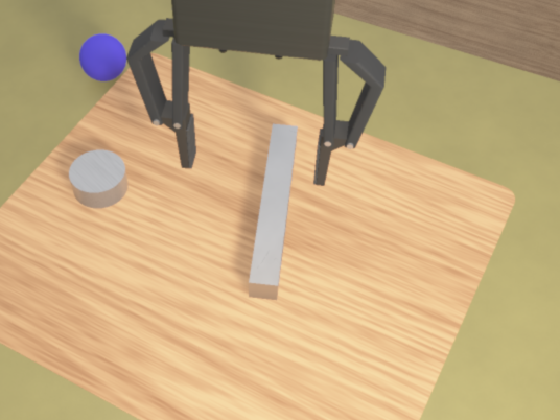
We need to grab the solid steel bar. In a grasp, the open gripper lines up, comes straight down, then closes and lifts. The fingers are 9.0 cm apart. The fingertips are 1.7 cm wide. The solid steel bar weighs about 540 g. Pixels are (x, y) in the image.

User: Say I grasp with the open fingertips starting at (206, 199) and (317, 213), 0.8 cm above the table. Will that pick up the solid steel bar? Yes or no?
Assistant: Yes
